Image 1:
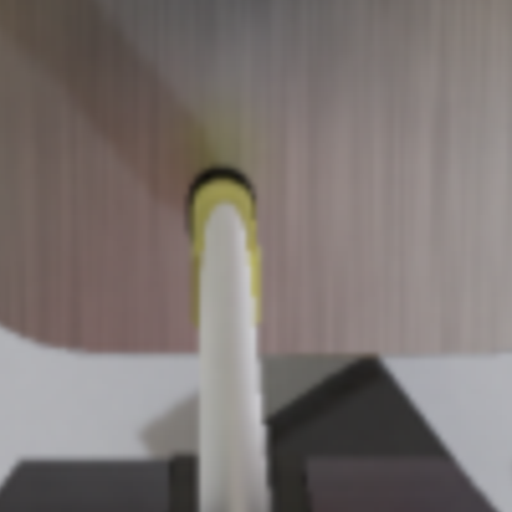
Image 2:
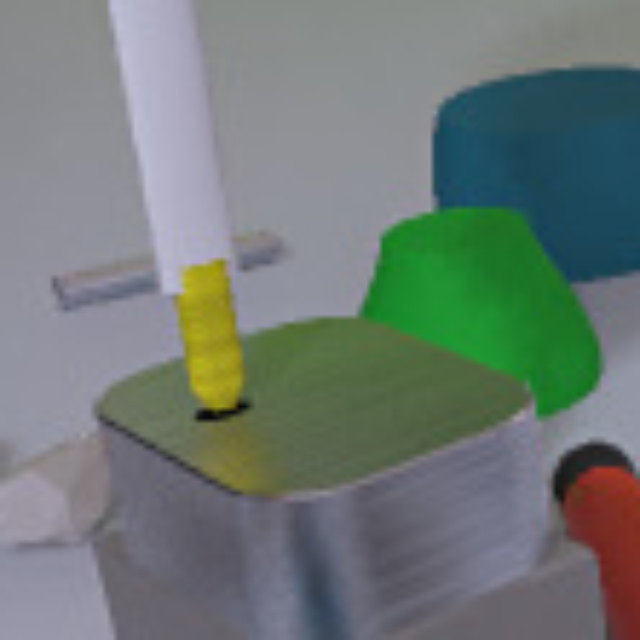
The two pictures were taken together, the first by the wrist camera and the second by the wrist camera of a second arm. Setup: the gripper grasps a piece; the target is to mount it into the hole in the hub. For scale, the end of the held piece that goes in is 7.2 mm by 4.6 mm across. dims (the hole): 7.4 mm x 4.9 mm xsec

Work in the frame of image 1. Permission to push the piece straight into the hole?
Yes. It's lined up and straight, so push it straight in.
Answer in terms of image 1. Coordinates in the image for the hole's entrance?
(221, 214)
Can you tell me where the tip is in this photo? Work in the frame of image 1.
(222, 216)
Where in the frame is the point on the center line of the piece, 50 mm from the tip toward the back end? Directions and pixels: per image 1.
(231, 471)
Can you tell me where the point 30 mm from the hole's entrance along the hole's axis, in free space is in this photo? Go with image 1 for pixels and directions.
(225, 355)
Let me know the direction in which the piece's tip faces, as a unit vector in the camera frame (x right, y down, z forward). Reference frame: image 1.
[0.00, -0.21, 0.98]
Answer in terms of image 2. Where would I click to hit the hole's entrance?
(222, 410)
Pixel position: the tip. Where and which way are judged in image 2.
(222, 405)
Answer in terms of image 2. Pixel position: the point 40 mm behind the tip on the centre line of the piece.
(168, 90)
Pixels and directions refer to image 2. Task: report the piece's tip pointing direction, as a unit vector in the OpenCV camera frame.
[0.06, 0.90, 0.43]
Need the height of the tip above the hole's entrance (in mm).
1 mm
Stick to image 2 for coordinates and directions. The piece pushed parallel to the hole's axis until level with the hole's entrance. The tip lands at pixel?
(223, 410)
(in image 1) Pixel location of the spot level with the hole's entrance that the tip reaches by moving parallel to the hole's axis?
(222, 213)
